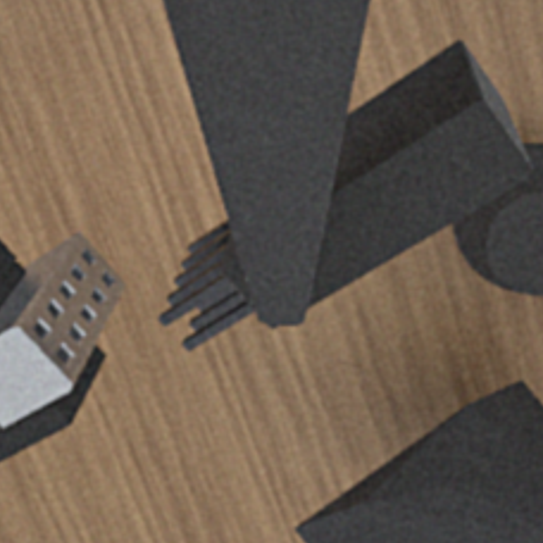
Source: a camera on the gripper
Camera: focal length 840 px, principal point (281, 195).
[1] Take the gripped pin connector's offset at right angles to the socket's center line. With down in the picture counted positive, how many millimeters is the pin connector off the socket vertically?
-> 5.1 mm
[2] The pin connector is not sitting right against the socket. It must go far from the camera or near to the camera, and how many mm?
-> Near to the camera, by 1.9 mm.
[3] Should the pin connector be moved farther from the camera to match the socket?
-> No
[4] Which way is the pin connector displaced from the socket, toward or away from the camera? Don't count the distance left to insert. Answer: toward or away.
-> away
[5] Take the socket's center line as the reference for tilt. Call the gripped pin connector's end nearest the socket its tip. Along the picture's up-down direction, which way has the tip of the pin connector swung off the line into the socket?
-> Downward
